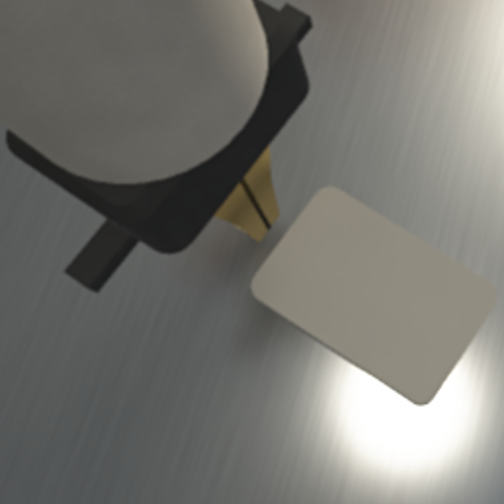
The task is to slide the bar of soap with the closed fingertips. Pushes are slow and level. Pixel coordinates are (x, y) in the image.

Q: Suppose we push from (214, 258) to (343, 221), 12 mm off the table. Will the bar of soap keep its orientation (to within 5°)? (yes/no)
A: no

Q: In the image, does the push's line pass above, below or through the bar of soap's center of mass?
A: Above it

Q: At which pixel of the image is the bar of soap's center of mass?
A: (375, 297)

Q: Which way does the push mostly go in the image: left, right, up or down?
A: right
